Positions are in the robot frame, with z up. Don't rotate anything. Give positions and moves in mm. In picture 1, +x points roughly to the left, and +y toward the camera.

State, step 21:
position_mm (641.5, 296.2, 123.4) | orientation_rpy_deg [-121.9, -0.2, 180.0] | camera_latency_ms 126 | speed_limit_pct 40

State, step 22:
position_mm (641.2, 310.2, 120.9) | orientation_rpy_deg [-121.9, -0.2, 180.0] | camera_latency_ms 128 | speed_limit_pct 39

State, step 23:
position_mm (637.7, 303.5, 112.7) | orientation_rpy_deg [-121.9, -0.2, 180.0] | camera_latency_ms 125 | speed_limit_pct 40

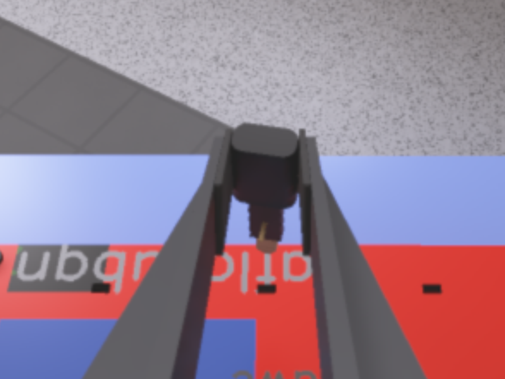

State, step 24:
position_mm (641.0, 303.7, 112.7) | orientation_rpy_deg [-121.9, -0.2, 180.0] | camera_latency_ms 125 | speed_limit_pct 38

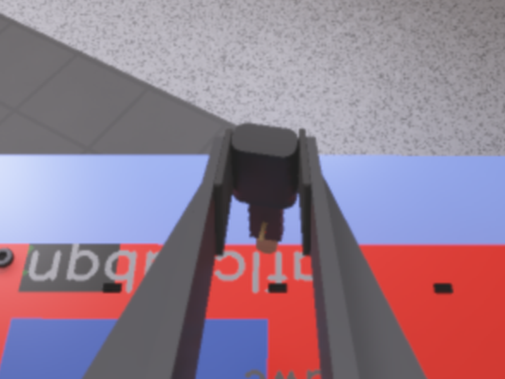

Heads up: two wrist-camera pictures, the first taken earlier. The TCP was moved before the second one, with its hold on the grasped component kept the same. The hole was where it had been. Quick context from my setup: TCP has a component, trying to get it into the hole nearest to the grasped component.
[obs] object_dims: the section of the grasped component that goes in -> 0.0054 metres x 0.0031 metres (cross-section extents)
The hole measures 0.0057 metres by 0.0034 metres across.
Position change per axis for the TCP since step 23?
(3.3, 0.2, 0.0)
